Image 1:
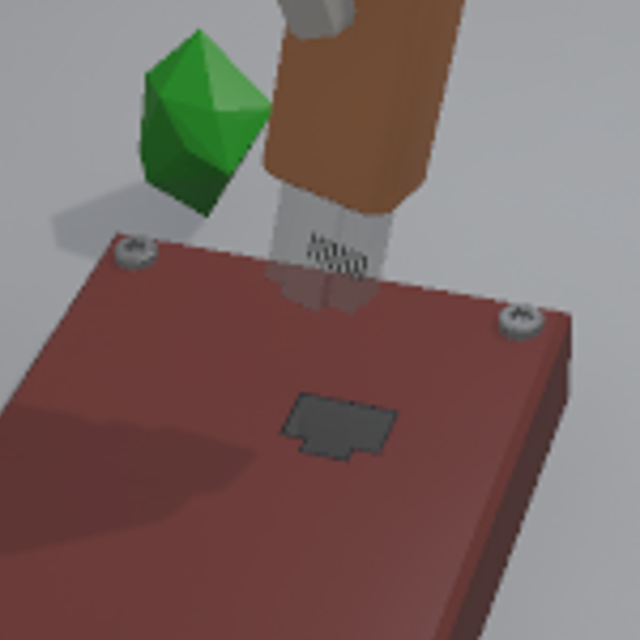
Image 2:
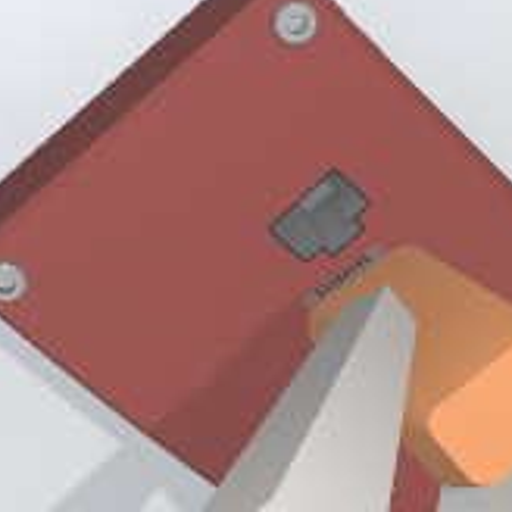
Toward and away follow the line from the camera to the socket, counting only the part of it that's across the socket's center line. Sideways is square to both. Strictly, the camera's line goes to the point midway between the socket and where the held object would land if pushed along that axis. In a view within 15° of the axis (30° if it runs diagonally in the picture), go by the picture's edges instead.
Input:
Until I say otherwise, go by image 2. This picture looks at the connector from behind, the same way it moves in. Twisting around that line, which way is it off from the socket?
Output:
Clockwise.
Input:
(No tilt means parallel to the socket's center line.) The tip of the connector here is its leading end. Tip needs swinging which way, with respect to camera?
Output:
Toward the camera.
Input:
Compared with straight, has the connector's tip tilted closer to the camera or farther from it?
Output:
Farther from the camera.
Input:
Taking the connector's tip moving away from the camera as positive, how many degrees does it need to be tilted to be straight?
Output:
-12.6°
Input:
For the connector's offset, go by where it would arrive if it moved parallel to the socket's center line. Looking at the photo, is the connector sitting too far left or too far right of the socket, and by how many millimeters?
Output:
Too far left, 1.2 mm
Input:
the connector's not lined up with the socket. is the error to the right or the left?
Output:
to the left
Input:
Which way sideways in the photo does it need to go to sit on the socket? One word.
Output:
right
